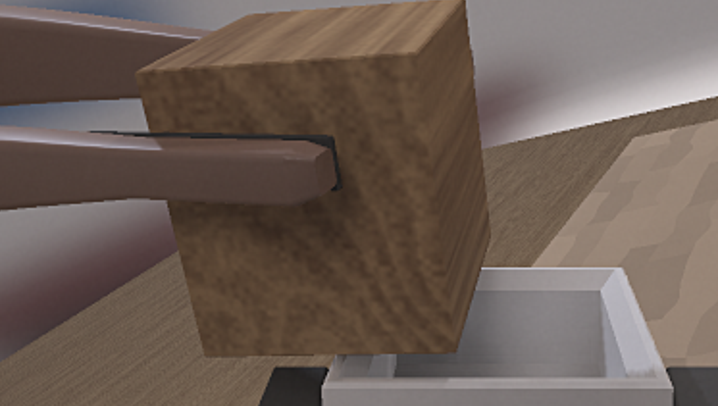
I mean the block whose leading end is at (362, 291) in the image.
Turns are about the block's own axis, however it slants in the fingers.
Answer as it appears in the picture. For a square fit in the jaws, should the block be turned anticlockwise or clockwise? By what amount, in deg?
clockwise, 11.7°
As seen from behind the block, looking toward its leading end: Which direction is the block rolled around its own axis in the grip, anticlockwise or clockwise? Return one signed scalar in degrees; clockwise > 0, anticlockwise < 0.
-11.7
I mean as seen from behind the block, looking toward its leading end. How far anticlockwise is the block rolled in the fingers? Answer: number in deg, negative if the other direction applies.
11.7
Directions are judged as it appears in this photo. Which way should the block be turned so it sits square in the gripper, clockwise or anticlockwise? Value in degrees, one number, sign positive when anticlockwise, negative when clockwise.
-11.7
